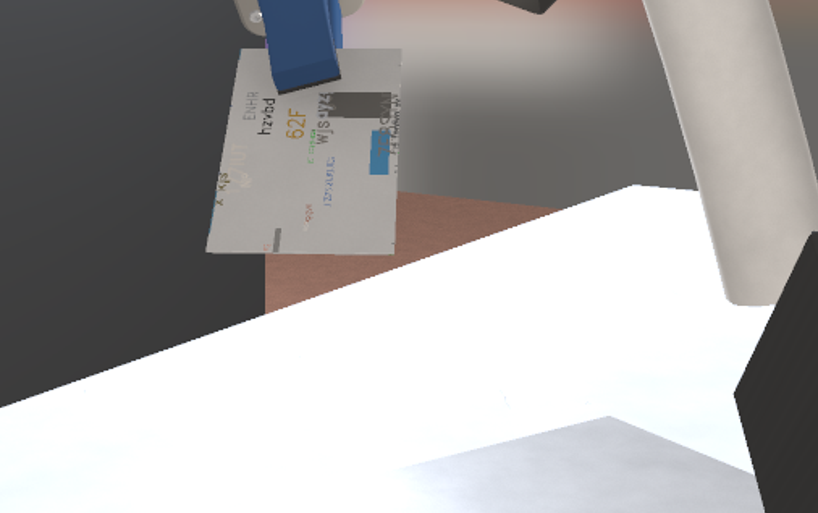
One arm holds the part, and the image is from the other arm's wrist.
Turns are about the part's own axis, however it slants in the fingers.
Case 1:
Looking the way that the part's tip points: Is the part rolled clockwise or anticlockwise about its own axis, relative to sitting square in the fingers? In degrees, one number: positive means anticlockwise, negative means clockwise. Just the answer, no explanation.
10

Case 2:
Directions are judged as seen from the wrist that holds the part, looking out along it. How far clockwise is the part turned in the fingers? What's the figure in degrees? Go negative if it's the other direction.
-10
